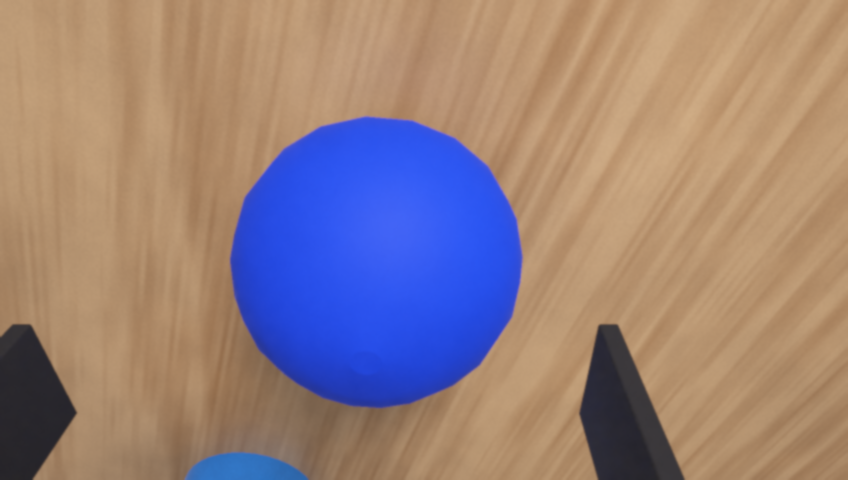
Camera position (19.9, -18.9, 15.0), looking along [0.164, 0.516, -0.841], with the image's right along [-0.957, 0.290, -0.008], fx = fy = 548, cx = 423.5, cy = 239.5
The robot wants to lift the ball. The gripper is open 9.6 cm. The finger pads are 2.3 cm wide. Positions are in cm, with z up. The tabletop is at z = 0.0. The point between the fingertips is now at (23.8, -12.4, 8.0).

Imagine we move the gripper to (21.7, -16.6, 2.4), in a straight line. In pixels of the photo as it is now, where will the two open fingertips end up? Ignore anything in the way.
(164, 32) and (599, 30)

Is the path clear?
Yes.
